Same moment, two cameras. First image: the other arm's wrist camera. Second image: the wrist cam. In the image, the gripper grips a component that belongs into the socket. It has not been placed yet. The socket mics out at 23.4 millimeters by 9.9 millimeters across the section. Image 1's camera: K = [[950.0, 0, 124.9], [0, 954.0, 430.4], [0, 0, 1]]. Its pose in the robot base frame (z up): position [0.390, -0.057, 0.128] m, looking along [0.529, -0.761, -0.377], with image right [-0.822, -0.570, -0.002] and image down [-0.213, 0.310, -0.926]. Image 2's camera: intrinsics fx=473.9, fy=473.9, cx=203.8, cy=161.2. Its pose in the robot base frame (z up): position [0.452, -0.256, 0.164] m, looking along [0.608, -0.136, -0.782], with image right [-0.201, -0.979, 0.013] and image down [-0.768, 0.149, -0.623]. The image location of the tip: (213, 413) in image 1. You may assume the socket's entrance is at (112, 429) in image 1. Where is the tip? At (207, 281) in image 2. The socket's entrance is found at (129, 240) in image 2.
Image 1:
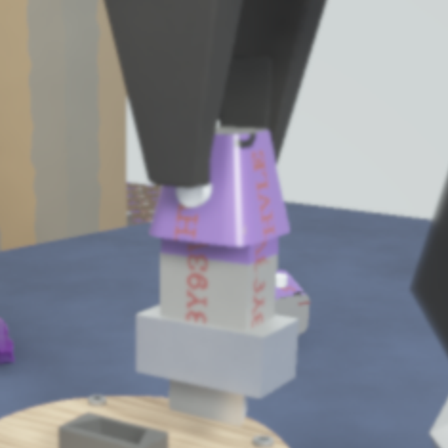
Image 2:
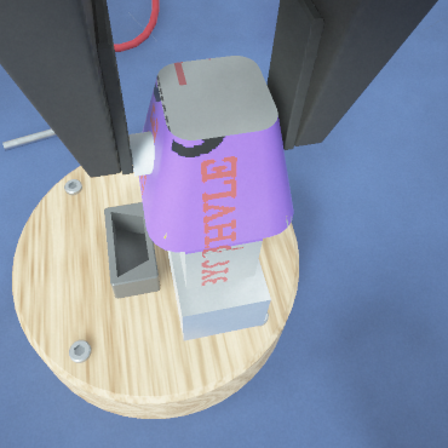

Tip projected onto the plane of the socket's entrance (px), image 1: (213, 420)
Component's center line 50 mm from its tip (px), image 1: (219, 228)
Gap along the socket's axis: 2.2 mm
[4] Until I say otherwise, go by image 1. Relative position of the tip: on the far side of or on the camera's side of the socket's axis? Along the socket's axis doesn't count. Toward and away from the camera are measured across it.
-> Far side
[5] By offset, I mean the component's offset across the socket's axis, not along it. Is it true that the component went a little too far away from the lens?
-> Yes
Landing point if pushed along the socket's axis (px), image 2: (207, 285)
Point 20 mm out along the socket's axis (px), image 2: (122, 204)
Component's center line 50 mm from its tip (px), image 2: (211, 179)
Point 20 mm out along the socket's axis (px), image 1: (112, 357)
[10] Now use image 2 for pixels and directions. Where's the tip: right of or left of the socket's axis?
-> Right
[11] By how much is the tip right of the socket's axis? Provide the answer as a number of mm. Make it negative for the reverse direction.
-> 21.7
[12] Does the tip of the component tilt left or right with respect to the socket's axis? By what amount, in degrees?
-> 0°
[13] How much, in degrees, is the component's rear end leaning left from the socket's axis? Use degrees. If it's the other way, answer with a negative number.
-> 0
